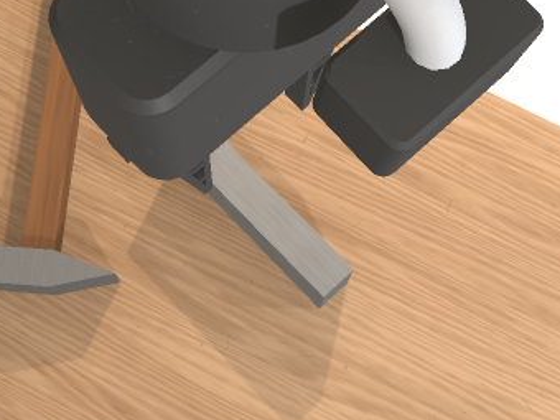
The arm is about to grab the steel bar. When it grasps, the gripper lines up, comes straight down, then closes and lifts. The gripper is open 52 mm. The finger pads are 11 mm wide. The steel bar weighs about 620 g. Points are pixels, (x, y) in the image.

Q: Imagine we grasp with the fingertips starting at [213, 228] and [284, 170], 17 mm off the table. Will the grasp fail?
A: No.
